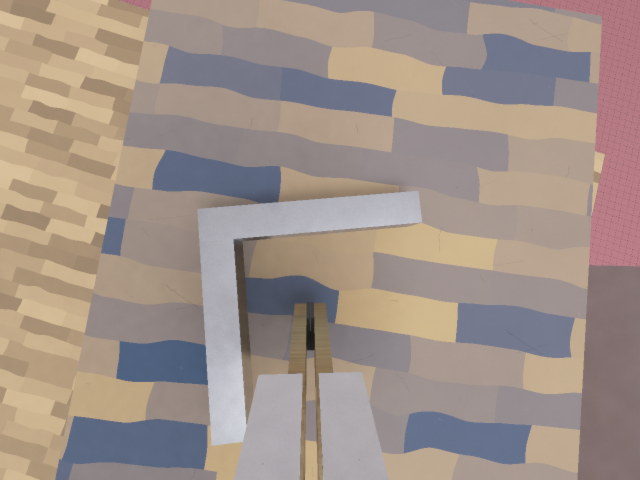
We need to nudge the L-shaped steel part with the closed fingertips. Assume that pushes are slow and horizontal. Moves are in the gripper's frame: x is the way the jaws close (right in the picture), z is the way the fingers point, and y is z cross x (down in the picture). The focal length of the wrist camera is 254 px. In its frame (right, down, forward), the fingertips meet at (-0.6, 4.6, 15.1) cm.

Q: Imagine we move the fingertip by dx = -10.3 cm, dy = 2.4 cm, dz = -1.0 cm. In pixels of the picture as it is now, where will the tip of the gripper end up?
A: (131, 366)

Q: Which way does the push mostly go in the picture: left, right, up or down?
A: left

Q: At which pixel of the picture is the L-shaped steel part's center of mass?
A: (274, 270)

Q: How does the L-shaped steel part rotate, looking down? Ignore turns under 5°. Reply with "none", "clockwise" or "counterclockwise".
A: clockwise

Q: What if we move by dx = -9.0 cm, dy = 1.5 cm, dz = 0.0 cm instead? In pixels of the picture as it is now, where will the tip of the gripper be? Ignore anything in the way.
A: (161, 342)

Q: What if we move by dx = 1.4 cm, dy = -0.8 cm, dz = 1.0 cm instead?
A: (332, 296)

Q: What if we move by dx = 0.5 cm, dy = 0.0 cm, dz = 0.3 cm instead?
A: (318, 314)
